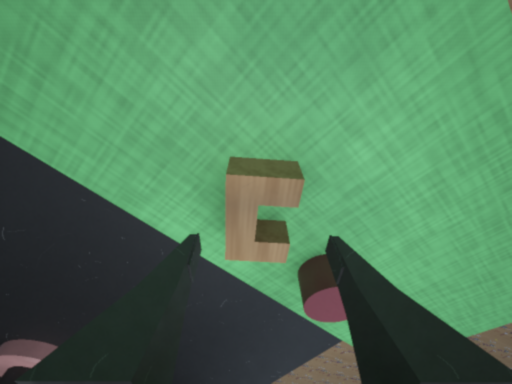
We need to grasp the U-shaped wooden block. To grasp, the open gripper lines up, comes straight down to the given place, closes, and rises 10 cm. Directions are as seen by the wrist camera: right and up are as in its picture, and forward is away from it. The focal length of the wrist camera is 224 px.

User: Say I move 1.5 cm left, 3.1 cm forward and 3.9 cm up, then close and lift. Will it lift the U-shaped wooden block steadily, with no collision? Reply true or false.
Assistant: false

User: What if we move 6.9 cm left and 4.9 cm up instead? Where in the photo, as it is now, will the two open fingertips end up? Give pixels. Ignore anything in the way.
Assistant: [73, 151] and [201, 154]

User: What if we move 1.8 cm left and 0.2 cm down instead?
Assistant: [167, 245] and [293, 246]
